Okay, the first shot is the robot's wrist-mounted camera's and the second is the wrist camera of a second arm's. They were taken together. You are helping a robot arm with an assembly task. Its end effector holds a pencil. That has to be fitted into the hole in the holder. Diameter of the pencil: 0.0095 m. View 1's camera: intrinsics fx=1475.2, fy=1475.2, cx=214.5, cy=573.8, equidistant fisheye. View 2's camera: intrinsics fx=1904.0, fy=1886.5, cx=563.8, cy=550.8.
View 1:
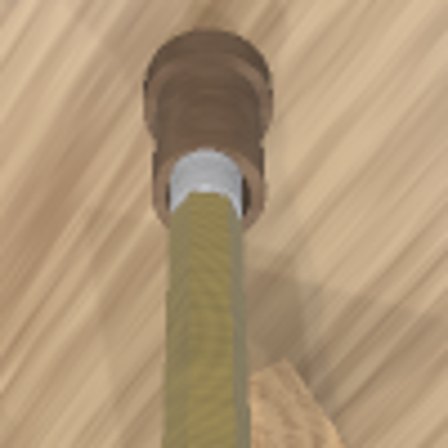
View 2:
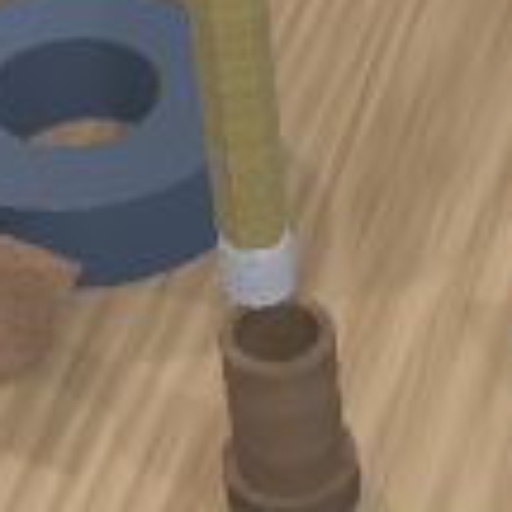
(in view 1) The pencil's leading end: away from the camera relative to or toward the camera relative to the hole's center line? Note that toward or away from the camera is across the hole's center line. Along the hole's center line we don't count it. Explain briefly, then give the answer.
View 1: leading end at (205, 176), hole at (208, 197)
View 2: leading end at (260, 288), hole at (276, 331)
Let g be the gap along the axis, d the offset away from view 1's camera, and s the offset to the right in view 1
s ≈ -0.4 mm
In view 1 it looks -2.7 mm out along the axis: 0.53 g + 0.85 d = -2.7
In view 2 it looks 6.1 mm out along the axis: 0.71 g - 0.68 d + 0.16 s = 6.1
Solving: g = 3.5 mm, d = -5.4 mm
Answer: Toward
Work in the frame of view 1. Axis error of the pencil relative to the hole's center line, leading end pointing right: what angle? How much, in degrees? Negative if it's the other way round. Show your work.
Leading end at (205, 176)
50 mm back along its center line: (206, 415)
If it were straight, that would be at (206, 415)
The difference has a component of 0.0 px left
At about 9.24 px/mm, that's 0.0 / 9.24 = 0.0 mm
Its rear end leans asin(0.0 / 50) = 0° that way
Answer: 0
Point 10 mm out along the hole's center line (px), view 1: (208, 236)
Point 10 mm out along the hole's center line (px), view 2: (270, 278)
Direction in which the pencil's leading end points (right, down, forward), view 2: [-0.04, 0.62, 0.78]
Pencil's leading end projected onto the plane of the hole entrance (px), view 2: (262, 306)
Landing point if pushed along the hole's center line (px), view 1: (205, 163)
